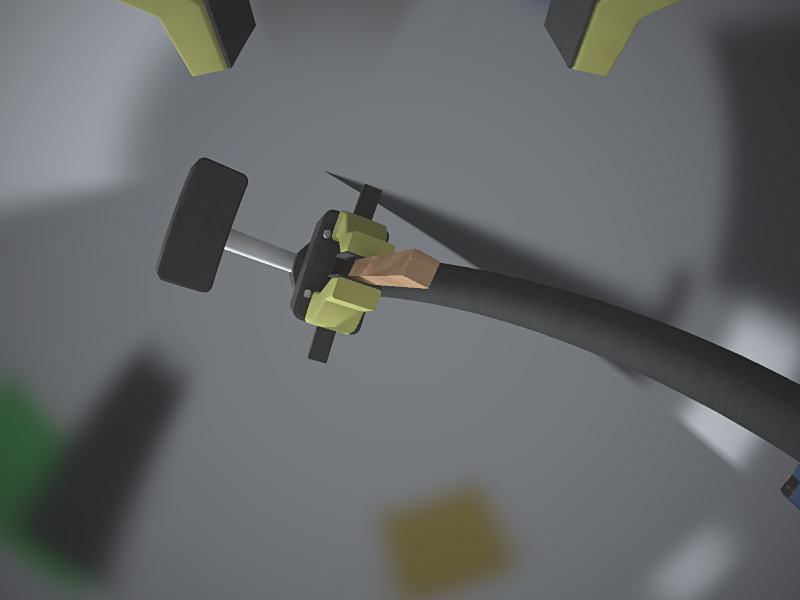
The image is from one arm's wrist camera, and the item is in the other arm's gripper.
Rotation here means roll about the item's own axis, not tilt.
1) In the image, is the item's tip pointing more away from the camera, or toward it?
toward
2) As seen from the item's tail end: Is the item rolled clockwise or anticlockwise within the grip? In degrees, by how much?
anticlockwise, 7°
